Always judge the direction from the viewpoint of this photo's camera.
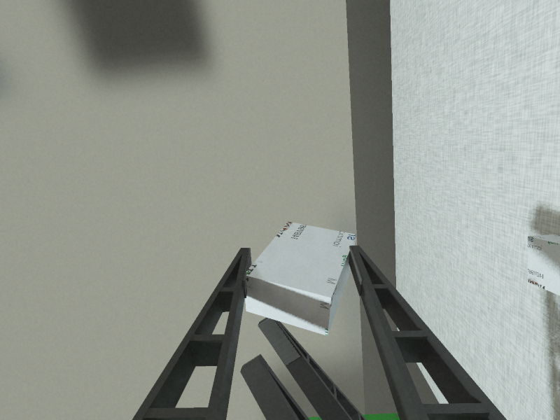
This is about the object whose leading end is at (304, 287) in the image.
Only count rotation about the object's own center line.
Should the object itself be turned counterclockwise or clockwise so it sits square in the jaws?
counterclockwise
